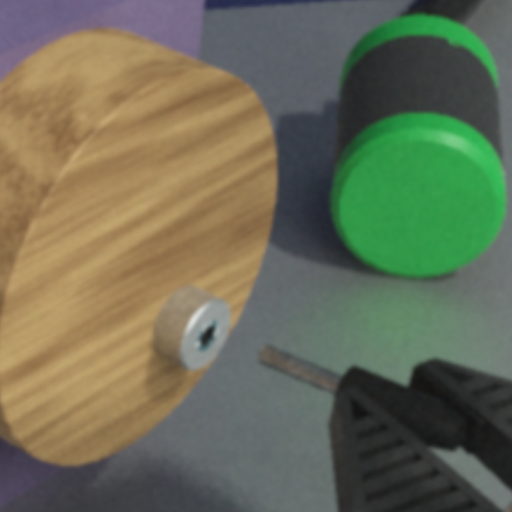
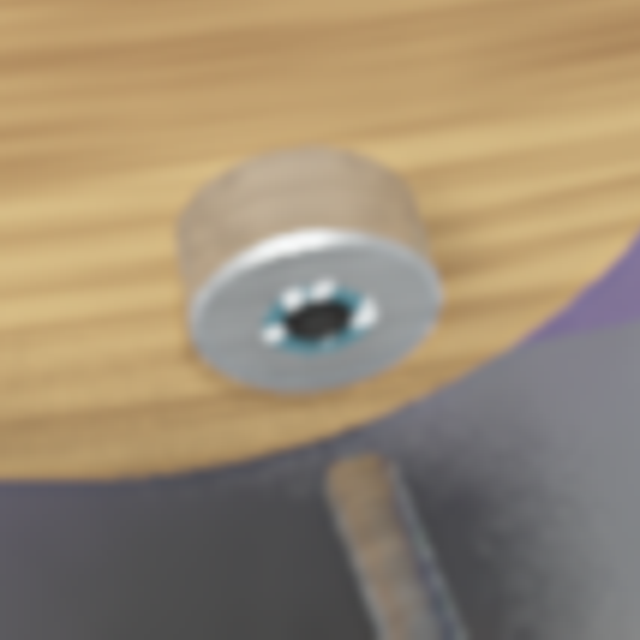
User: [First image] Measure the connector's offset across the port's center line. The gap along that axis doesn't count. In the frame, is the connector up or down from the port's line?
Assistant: It's up from the line in the frame.

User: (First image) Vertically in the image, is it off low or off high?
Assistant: High

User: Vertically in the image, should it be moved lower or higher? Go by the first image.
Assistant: Lower

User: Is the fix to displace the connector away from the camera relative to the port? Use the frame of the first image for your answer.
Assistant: Yes

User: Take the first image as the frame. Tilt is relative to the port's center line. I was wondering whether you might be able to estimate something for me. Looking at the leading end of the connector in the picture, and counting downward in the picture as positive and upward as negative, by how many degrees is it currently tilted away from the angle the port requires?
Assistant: +3.8°

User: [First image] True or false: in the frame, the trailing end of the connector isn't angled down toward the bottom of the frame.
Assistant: True

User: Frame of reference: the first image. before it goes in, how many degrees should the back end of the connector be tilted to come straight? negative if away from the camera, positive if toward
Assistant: +4.7°
